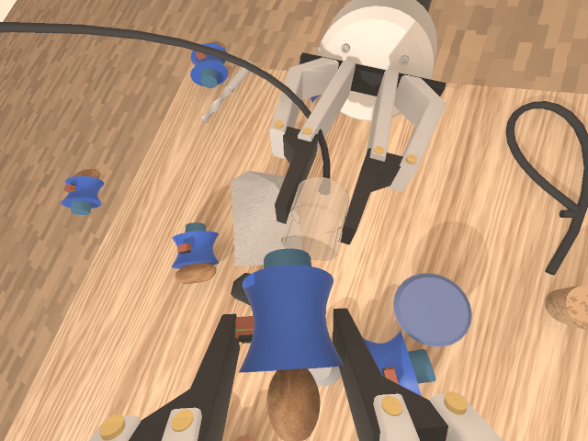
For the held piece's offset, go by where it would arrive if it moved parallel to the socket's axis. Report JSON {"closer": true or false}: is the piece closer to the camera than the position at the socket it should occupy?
{"closer": false}

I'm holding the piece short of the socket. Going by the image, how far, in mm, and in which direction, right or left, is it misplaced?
7.9 mm, left

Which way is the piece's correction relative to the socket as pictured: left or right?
Right

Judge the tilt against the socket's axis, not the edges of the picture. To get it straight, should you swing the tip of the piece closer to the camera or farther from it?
closer

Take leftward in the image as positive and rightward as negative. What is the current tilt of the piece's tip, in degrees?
18.4°

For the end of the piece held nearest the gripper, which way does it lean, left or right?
right

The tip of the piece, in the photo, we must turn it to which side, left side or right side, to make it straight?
right
